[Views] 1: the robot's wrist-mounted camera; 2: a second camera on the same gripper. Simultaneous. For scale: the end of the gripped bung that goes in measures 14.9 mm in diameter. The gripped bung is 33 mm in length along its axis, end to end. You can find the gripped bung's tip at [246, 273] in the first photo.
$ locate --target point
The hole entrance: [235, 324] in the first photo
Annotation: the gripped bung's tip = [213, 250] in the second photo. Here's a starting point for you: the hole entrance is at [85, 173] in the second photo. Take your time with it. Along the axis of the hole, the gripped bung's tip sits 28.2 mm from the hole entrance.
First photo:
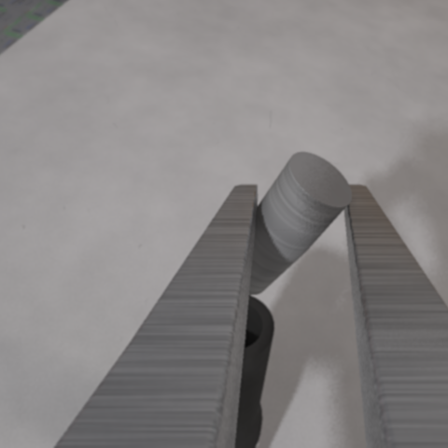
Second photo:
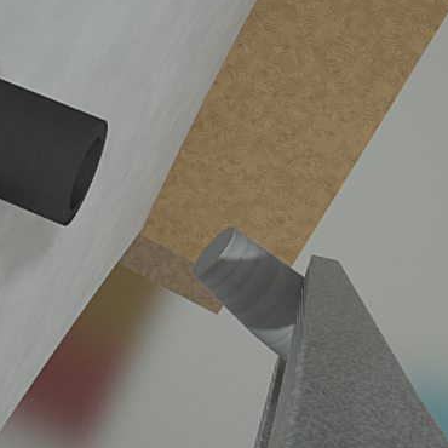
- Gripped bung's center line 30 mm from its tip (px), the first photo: [312, 189]
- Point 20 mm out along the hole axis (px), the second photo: [180, 211]
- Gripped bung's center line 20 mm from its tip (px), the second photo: [289, 314]
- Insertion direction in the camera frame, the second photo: [-0.91, -0.36, -0.18]
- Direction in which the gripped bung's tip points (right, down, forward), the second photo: [-0.69, -0.65, -0.32]
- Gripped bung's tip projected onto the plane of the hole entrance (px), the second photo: [70, 194]
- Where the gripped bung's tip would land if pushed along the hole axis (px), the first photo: [235, 349]
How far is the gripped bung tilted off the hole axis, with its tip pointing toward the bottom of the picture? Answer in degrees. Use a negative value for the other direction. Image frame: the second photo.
-19
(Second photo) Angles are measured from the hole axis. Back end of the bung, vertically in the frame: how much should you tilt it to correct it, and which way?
19°, up
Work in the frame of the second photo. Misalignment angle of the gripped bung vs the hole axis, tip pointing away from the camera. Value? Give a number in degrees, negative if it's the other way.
-12
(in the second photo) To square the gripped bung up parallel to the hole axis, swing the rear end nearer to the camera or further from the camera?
Nearer
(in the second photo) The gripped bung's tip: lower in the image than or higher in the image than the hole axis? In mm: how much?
Lower, 4.7 mm
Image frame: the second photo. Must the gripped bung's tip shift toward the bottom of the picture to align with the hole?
No
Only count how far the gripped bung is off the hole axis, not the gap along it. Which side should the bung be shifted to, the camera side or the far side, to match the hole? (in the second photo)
The far side, 6.0 mm.
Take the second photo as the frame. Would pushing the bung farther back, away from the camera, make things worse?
No
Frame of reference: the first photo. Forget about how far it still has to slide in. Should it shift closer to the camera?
No
